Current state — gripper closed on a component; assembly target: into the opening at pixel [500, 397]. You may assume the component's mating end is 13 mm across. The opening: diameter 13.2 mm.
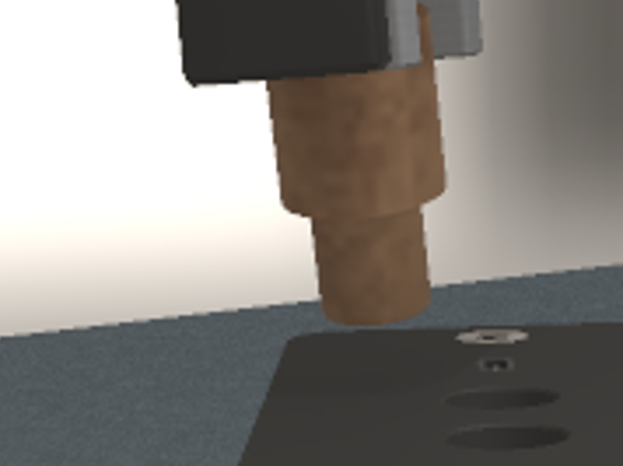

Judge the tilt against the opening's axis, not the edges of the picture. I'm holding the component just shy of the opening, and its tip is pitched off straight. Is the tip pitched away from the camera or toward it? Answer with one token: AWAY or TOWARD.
AWAY
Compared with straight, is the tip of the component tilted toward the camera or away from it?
The tip is tilted 12° away from the camera.
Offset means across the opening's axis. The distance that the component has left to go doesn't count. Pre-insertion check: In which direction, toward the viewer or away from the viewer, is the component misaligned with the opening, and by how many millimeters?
Away from the viewer, 4.7 mm
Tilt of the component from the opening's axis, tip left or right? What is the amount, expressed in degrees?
4° right
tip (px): (376, 307)
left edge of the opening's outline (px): (444, 399)
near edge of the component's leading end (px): (376, 325)
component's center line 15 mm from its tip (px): (362, 185)
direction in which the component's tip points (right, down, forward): [0.10, 0.94, 0.32]
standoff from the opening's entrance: 10.3 mm
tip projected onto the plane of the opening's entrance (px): (379, 393)
